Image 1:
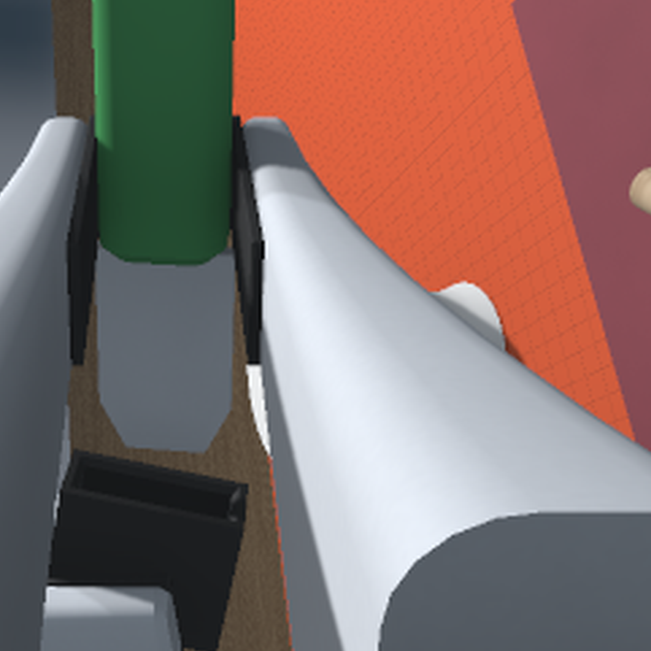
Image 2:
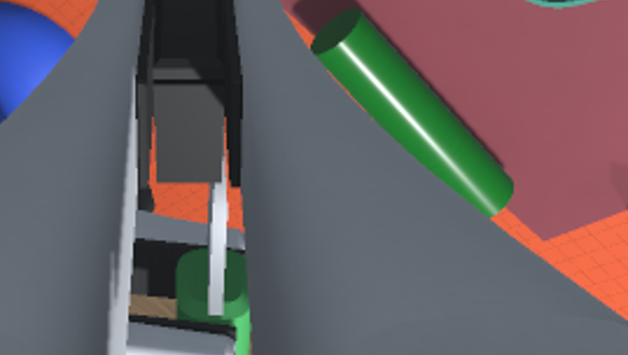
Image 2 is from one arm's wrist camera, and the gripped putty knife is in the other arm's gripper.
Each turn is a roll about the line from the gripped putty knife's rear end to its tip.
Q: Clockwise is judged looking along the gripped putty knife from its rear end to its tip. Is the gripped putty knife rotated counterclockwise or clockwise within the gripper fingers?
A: Clockwise

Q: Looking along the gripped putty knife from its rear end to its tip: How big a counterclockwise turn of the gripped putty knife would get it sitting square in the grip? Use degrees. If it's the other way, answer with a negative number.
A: 7
